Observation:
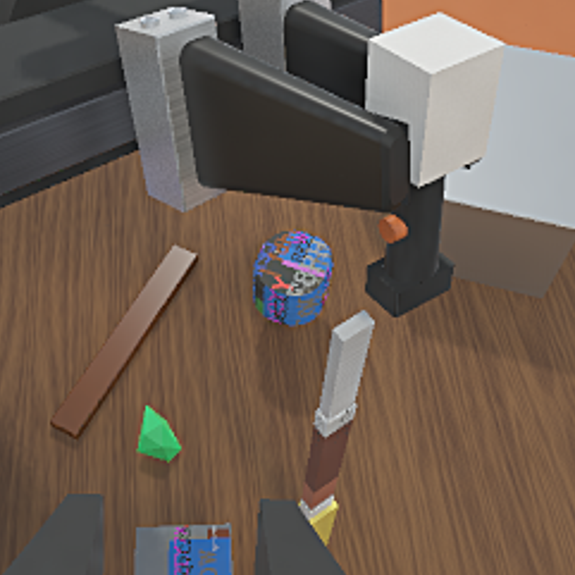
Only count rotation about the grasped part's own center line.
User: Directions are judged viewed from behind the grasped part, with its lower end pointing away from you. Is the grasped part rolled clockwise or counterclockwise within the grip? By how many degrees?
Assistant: Clockwise, 8.7°

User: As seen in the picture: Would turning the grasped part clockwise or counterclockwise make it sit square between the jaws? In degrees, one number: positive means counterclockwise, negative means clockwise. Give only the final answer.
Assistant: 8.7

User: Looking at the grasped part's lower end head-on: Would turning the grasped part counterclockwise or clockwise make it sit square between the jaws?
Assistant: Clockwise
